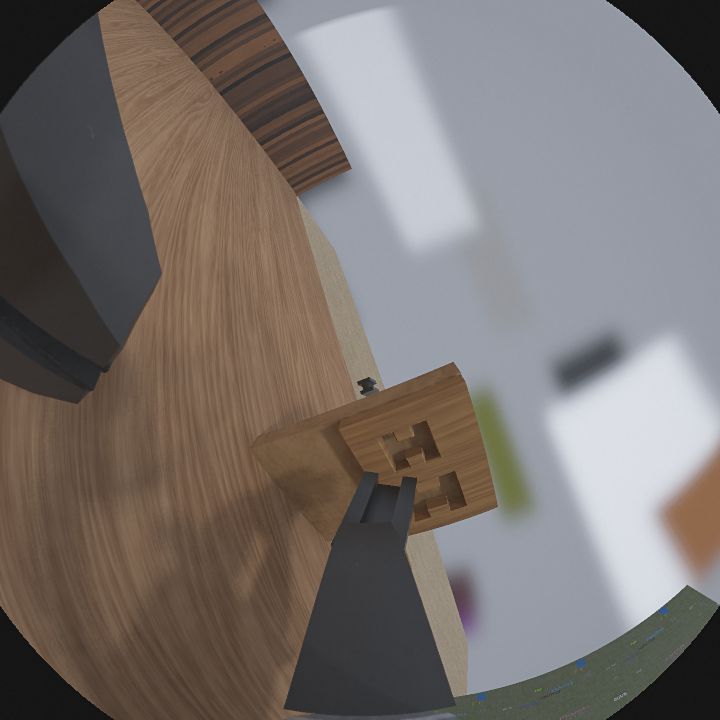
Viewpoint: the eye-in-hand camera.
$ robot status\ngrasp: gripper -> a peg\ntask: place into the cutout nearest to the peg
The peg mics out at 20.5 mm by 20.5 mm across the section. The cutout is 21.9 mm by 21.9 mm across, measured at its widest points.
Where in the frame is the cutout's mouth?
(410, 448)
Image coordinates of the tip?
(389, 492)
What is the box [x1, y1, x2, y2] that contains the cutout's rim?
[379, 423, 438, 470]
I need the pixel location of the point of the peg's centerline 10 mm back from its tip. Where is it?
(385, 509)
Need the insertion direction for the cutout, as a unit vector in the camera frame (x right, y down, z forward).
[0.08, -0.33, 0.94]
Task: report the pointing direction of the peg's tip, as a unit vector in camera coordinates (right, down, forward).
[0.27, -0.25, 0.93]
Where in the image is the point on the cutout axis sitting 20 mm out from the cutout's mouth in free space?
(413, 479)
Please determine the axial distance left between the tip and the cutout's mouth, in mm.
19.0
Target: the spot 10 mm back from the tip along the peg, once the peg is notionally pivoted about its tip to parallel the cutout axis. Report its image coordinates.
(390, 511)
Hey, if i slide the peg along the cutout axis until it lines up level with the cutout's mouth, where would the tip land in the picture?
(389, 462)
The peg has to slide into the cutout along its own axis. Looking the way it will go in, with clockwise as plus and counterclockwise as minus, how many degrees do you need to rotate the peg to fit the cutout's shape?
-24°
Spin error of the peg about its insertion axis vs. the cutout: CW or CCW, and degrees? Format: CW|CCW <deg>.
CW 24
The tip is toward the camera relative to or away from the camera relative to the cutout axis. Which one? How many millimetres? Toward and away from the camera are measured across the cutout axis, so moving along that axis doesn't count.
7.5 mm away
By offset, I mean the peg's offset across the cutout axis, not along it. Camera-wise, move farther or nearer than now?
Nearer
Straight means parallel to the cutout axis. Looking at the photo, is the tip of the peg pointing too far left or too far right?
It's pointing too far right.
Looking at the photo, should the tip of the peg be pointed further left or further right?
It should be pointed further left.
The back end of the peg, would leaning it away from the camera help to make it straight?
Yes
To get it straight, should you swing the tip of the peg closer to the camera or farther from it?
closer
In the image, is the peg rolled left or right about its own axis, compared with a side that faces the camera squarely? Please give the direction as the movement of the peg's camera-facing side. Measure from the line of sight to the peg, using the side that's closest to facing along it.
left
